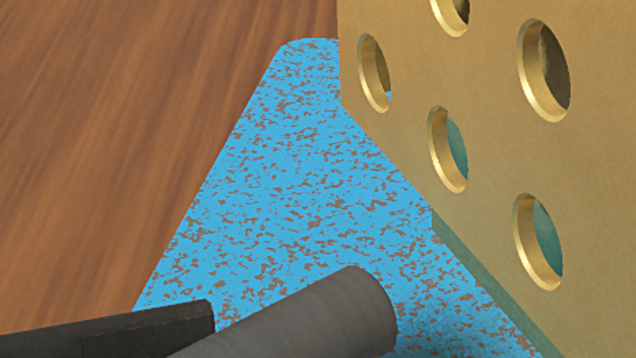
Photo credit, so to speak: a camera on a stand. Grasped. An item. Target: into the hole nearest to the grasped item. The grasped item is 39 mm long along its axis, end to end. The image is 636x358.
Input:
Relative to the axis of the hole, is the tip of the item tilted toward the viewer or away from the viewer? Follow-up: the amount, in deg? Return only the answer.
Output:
Away, 11°

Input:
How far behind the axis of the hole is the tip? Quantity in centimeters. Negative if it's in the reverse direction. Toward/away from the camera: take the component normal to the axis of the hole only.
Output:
0.2

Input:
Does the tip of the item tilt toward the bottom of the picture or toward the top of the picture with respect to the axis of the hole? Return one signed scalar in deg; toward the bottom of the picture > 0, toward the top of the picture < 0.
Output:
-9

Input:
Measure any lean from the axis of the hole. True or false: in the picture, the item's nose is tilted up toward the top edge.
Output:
True

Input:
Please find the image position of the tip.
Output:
(370, 307)

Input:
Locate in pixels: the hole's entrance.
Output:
(536, 241)

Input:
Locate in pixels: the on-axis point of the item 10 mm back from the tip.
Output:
(315, 337)

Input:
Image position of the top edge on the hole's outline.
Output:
(522, 197)

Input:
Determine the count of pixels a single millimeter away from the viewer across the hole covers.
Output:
2.8

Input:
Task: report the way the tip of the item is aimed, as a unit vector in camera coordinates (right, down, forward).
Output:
[0.73, -0.28, 0.62]

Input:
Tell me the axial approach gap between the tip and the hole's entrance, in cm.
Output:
2.8 cm

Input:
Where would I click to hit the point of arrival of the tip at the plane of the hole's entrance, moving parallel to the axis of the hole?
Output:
(535, 254)
